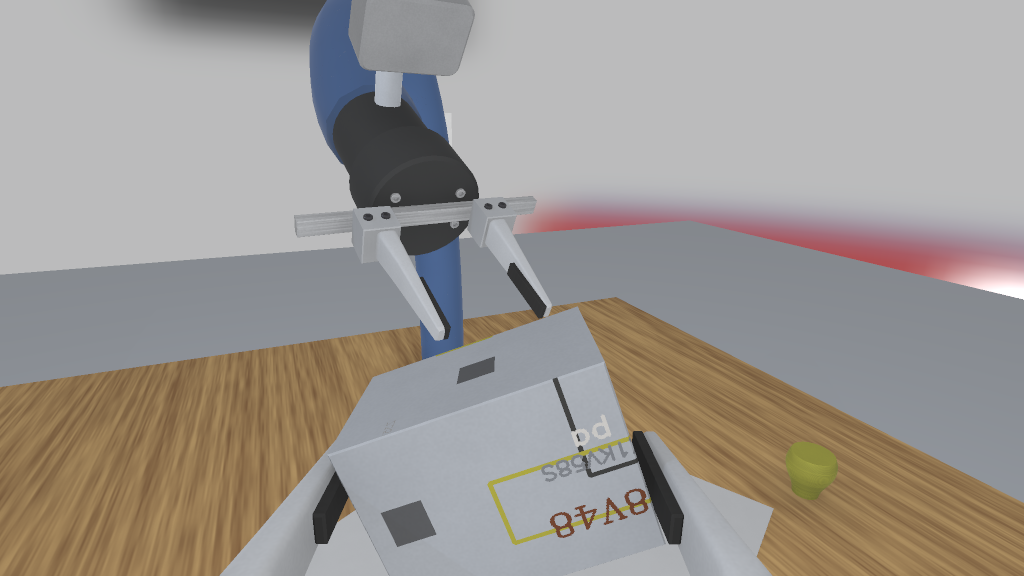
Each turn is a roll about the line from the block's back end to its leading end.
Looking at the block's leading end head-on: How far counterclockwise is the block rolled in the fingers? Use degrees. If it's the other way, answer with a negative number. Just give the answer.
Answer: -20.6
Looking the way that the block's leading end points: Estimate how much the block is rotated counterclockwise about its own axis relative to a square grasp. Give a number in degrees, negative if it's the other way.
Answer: +20.6
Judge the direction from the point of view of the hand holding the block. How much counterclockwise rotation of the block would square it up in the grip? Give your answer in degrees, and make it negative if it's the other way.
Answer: -20.6
